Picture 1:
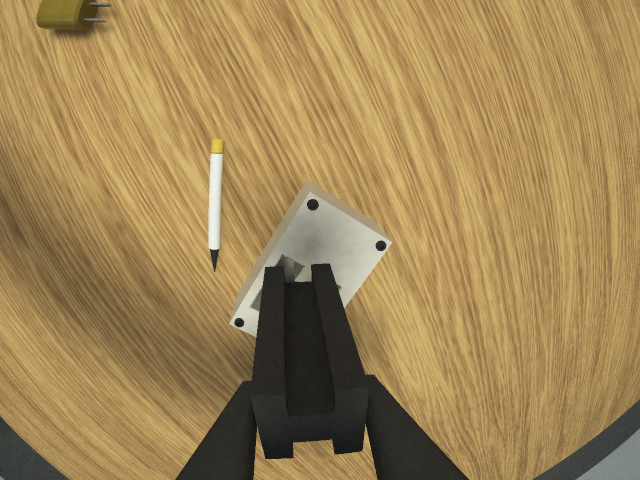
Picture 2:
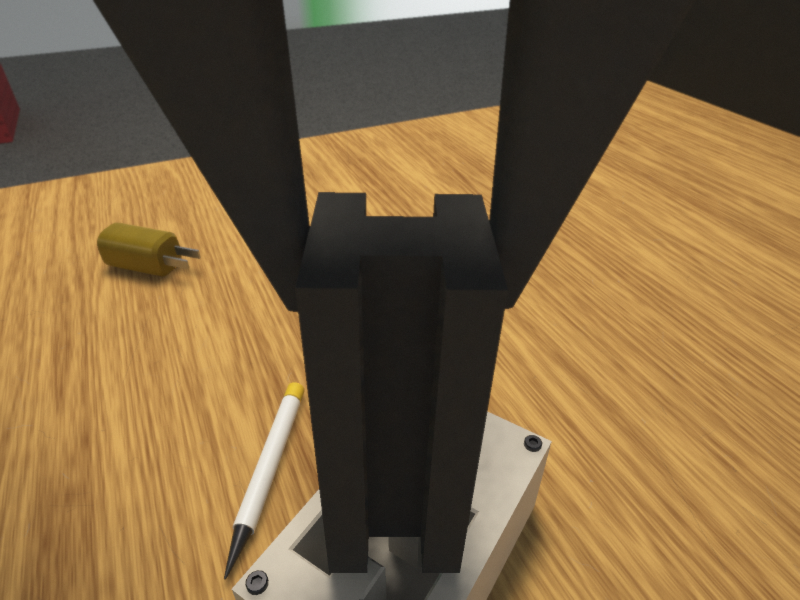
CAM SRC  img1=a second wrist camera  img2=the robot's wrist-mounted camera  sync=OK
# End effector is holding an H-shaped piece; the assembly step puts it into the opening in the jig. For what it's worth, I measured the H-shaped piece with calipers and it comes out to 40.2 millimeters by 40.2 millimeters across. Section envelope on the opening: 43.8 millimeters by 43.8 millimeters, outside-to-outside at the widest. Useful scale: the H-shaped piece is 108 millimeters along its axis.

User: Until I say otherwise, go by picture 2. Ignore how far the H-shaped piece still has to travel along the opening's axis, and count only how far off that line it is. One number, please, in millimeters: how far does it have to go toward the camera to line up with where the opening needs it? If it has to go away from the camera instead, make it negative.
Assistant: +4.4 mm
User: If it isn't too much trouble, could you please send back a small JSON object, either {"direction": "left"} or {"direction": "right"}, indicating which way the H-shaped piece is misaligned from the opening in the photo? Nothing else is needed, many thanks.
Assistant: {"direction": "right"}
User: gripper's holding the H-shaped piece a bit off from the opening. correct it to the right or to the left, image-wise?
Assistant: to the left
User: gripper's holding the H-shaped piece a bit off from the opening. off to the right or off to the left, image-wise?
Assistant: to the right
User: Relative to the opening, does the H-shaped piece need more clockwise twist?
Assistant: Yes.
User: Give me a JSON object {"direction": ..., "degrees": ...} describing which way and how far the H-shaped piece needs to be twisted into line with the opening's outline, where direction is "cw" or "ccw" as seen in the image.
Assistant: {"direction": "cw", "degrees": 33.7}
